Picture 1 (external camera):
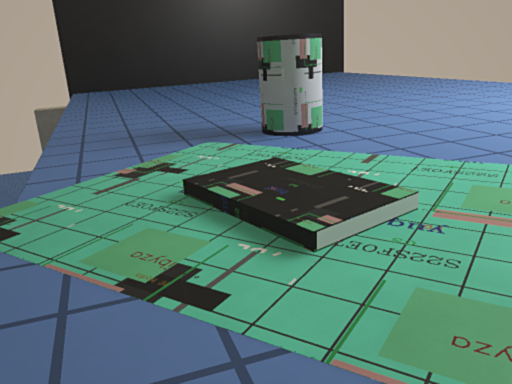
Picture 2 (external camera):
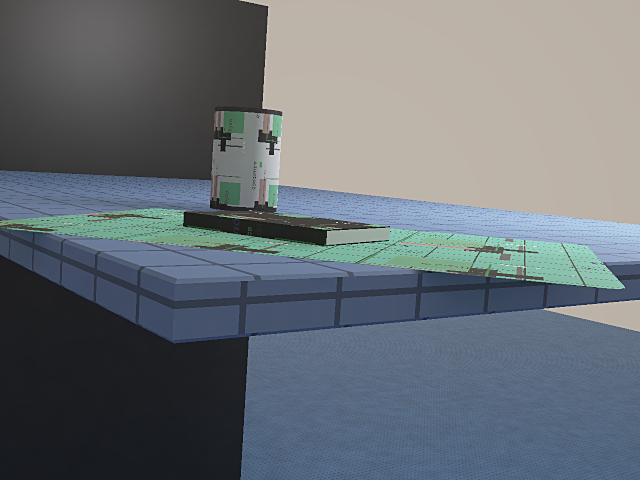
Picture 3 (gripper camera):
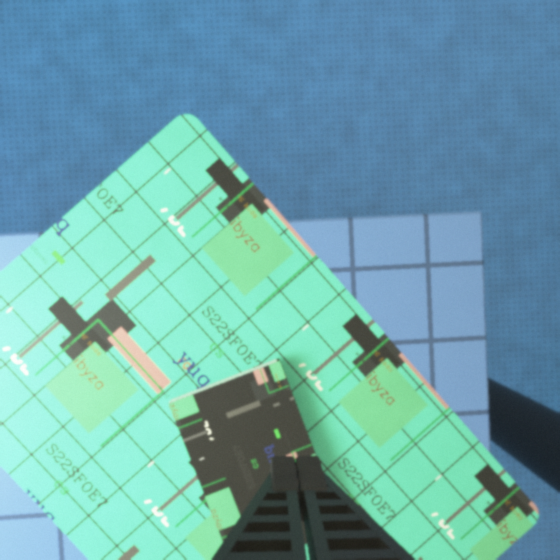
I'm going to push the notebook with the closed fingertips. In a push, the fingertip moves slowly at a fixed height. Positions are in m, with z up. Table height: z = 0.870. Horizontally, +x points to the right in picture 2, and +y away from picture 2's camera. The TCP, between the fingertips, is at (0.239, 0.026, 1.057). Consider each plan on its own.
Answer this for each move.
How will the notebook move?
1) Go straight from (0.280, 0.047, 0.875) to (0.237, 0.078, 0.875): It slides along with almost no turn.
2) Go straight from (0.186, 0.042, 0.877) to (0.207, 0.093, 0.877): It slides along with almost no turn.
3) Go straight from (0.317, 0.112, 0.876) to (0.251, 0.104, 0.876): It slides, and turns clockwise by about 15° (seen from above).
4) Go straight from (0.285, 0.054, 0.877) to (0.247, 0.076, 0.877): It slides along with almost no turn.
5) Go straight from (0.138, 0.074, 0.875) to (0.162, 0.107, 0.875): It slides, and turns clockwise by about 15° (seen from above).
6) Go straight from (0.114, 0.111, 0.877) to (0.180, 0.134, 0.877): It slides, and turns clockwise by about 20° (seen from above).
